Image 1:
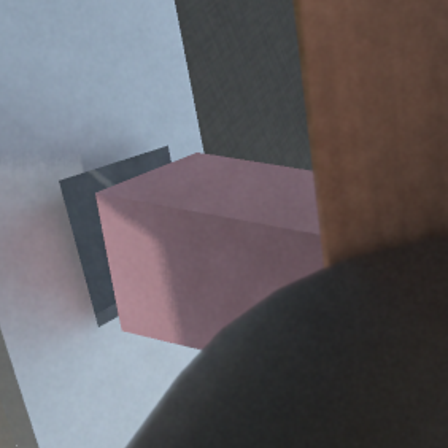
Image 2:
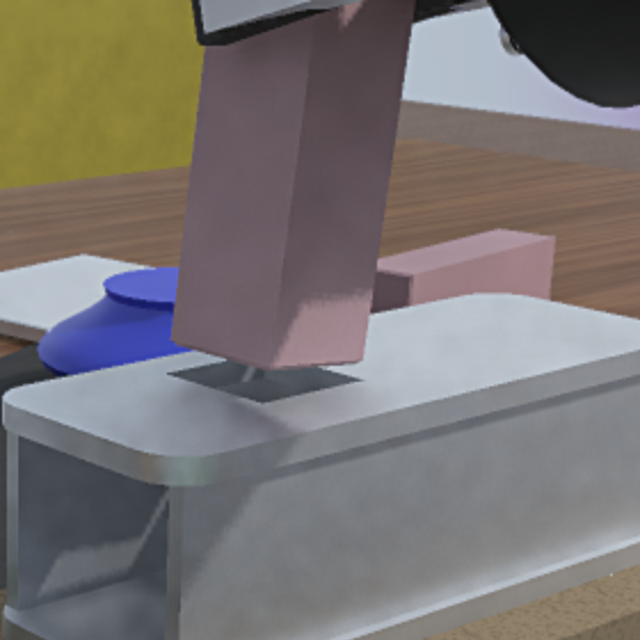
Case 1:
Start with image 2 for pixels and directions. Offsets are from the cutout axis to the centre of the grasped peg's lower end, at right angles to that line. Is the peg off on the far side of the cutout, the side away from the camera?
Yes
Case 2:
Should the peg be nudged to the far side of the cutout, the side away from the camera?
No
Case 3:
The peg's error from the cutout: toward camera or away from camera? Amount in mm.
Away from camera, 1.0 mm.
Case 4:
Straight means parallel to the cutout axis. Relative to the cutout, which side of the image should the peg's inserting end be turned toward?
Right
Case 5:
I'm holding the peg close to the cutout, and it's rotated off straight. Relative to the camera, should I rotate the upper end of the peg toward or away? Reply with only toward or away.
toward
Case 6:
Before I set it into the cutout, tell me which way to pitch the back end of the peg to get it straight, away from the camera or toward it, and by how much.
Toward the camera by 4°
